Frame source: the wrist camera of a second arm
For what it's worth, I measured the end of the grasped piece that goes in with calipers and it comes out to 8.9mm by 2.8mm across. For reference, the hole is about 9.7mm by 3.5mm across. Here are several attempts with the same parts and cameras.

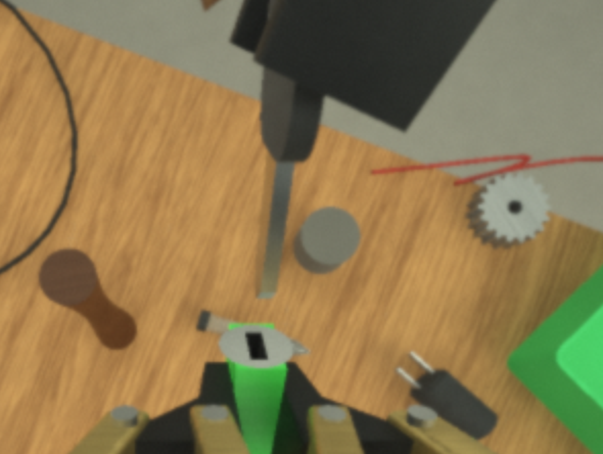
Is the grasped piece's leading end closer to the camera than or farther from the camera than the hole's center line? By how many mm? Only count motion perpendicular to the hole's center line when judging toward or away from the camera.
0.0 mm

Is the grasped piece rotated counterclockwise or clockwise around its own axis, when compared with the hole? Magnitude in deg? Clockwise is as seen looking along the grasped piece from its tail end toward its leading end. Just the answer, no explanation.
0°

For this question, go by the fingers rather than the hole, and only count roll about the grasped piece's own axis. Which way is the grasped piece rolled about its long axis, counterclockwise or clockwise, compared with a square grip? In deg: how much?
0°

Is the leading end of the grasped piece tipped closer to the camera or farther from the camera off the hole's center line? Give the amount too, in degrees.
0°

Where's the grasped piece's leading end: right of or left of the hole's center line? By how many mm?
0.0 mm
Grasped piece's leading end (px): x=262, y=295
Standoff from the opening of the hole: 11.4 mm

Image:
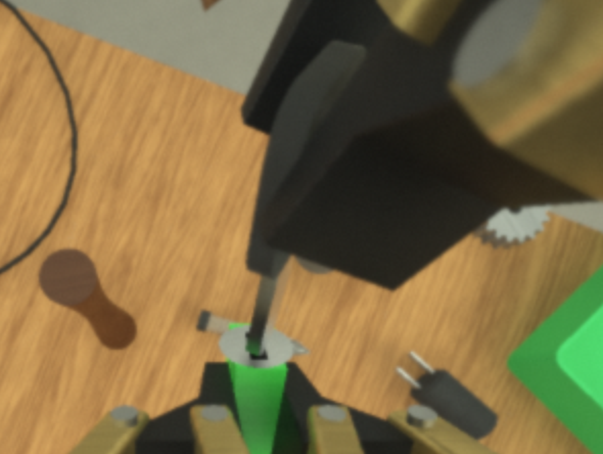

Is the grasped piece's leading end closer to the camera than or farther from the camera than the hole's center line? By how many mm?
1.5 mm closer

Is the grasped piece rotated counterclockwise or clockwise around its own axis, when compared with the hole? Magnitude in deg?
29° clockwise

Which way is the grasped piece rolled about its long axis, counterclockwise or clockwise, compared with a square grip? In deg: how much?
29° clockwise

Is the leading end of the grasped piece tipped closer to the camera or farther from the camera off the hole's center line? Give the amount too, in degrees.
15° farther

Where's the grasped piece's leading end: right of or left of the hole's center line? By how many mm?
0.5 mm right
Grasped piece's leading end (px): x=258, y=347
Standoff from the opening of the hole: 0.6 mm

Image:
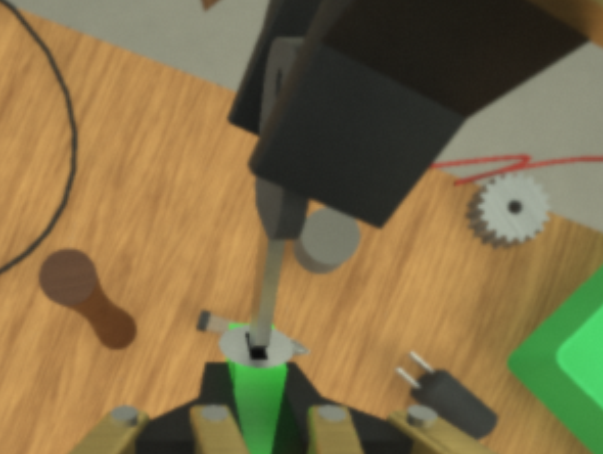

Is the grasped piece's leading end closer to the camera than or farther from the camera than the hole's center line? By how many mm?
0.2 mm closer

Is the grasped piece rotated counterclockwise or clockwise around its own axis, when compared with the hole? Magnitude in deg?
0°

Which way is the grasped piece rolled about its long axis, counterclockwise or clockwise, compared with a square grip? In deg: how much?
0°

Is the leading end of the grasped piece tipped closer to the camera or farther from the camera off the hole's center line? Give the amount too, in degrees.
0°

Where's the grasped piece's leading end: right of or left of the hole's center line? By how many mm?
0.2 mm right
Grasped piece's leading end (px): x=256, y=345
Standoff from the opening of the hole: 0.2 mm
